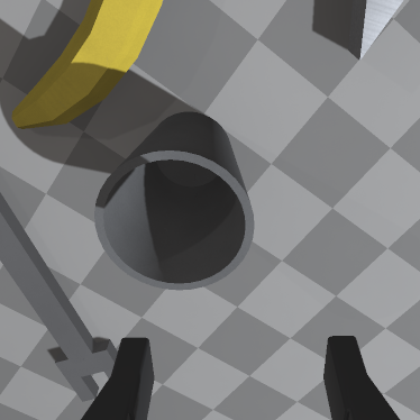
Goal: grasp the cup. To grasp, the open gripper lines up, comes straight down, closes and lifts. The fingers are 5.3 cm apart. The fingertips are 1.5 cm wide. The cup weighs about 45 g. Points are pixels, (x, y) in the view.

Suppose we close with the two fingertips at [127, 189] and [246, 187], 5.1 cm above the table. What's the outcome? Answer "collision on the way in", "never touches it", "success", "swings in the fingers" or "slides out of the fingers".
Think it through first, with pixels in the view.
Way in: a finger hits the cup at [97, 201].
Answer: collision on the way in
